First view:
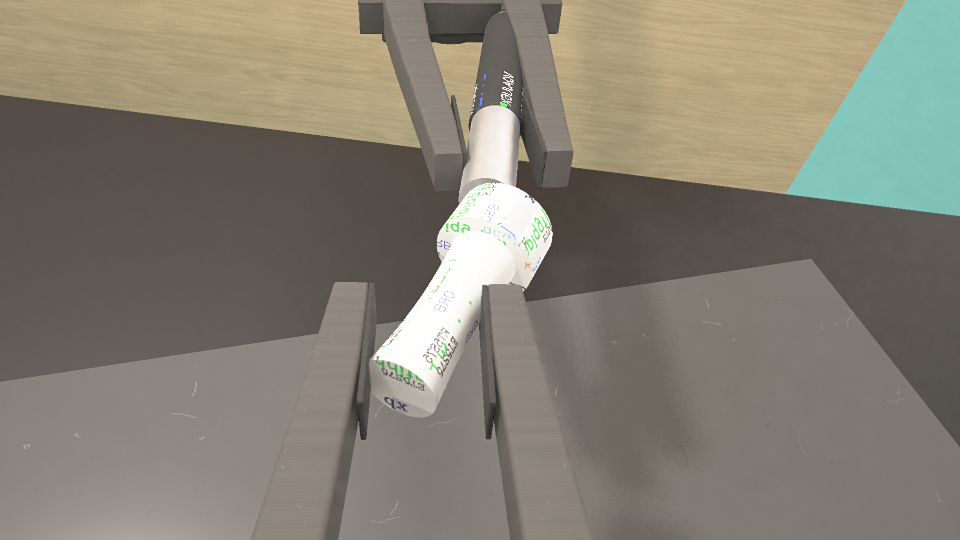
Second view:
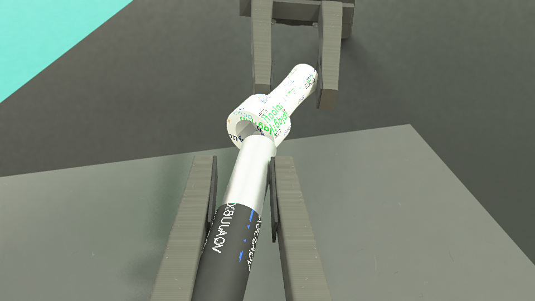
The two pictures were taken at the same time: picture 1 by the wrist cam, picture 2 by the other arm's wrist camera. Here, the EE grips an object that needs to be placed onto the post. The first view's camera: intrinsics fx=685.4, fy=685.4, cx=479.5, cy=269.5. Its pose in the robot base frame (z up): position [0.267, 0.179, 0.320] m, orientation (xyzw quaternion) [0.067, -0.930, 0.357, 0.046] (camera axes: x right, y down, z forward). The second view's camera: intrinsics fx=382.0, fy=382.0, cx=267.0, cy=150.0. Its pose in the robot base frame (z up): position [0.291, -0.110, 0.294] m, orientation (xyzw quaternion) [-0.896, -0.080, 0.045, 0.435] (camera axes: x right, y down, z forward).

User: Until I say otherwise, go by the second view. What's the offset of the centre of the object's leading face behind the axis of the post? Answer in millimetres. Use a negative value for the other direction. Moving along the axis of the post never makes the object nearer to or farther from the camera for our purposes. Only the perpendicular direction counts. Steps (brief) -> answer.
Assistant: The second view: leading end at [250, 134], post at [259, 148]
The first view: leading end at [506, 223], post at [486, 201]
Let g be the gap along the axis, d the offset away from the second view's camera, and s the offset to the right in the second view
s ≈ -6.1 mm
In the second view it looks 5.1 mm out along the axis: 0.69 g - 0.72 d - 0.02 s = 5.1
In the first view it looks 5.8 mm out along the axis: 0.61 g + 0.77 d + 0.17 s = 5.8
Solving: g = 9.0 mm, d = 1.7 mm
Answer: 1.7

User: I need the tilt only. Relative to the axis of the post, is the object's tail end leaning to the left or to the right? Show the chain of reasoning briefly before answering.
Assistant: Leading end at [250, 134]
50 mm back along its center line: [295, 88]
If it were straight, that would be at [268, 80]
The difference has a component of 28.1 px to the right
At about 1.72 px/mm, that's 28.1 / 1.72 = 16.3 mm
Its tail end leans asin(16.3 / 50) = 19° that way, so its leading end points to the left
Answer: Right

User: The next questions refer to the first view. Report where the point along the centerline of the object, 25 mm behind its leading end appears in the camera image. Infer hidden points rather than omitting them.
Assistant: [470, 279]

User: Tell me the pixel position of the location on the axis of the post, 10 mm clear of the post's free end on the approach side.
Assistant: [484, 222]

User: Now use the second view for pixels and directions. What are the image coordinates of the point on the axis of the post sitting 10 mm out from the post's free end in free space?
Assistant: [263, 134]

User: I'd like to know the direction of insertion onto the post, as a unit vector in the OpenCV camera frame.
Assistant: [-0.18, 0.67, -0.72]

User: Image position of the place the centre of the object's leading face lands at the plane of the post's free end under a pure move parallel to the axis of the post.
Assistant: [246, 147]

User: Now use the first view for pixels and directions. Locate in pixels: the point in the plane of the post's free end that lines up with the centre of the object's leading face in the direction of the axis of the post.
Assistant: [507, 204]
